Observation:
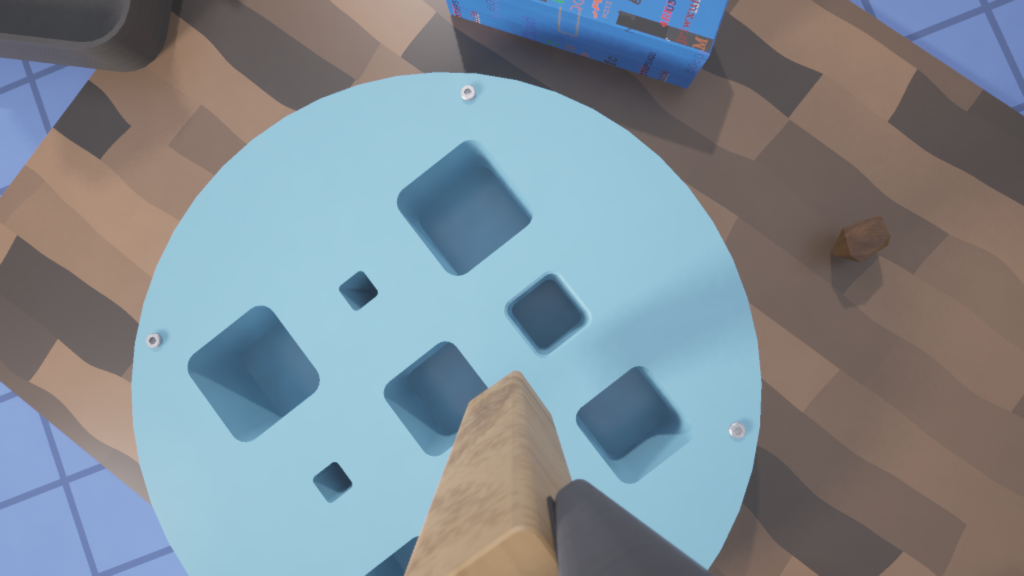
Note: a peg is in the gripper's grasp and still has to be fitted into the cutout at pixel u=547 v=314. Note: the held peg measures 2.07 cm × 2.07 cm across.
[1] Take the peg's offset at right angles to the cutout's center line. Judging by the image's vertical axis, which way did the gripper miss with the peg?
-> Down
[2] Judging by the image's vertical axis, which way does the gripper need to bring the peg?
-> Up
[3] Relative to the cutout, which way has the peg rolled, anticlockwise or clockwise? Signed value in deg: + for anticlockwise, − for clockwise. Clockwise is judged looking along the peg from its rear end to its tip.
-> -3
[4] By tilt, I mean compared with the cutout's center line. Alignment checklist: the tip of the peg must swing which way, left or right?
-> right
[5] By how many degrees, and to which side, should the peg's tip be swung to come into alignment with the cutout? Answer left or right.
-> 3 degrees, right
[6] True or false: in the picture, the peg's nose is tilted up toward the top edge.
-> True
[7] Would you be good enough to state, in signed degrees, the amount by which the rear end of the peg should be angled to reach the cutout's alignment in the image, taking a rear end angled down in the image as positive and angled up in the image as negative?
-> -2°
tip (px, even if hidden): [510, 412]
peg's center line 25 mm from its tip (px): [509, 434]
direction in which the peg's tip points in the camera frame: [0.00, 0.00, 1.00]
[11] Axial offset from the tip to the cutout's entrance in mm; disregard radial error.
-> Hard to tell from nearly end-on: about 11 to 31 mm. A side view would settle it.
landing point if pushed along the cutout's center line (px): [513, 401]
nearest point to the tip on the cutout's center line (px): [549, 314]
